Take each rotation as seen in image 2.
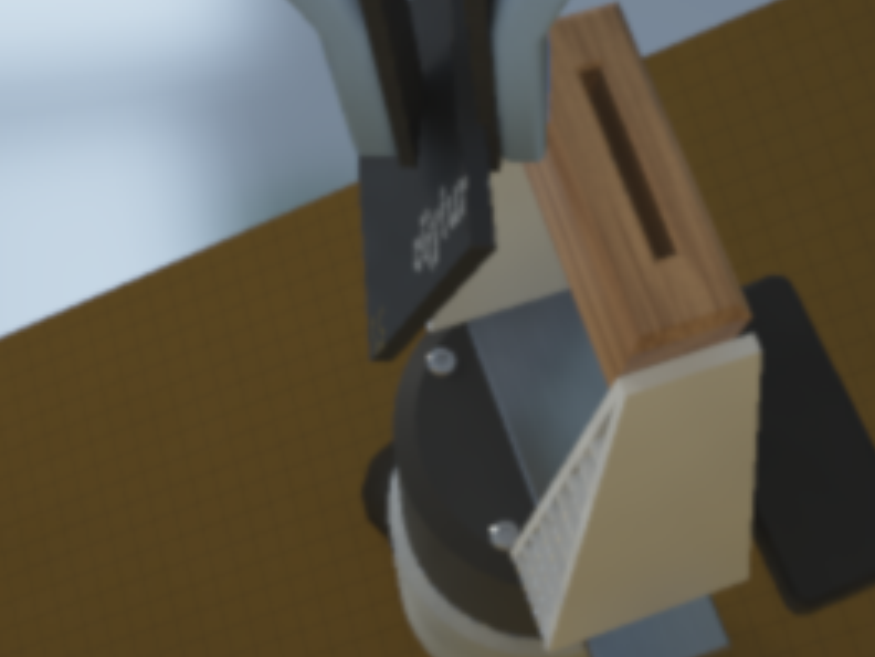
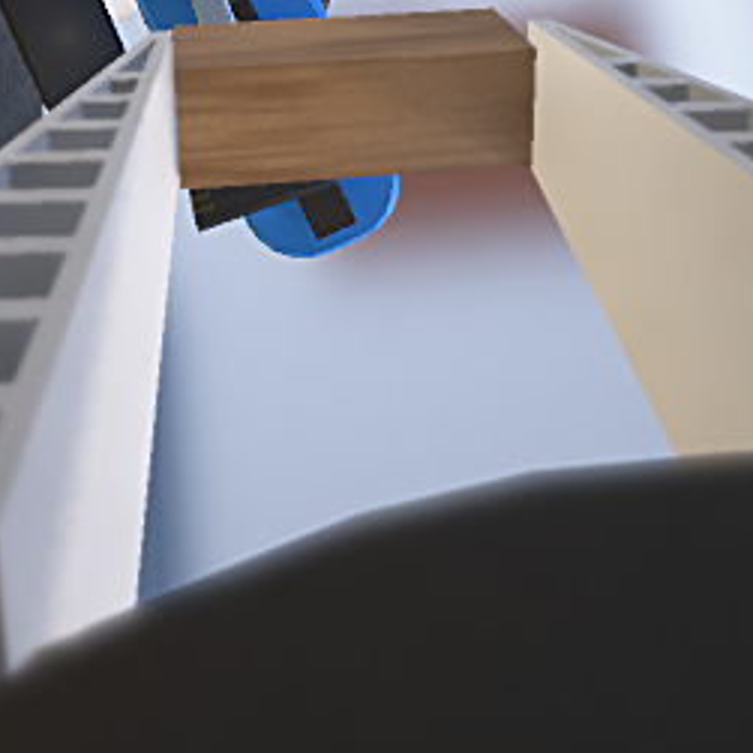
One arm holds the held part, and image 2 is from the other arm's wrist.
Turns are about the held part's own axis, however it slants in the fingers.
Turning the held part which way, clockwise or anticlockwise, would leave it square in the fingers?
anticlockwise

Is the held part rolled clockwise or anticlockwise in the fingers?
clockwise

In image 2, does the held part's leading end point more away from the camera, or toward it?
toward

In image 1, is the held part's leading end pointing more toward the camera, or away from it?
away
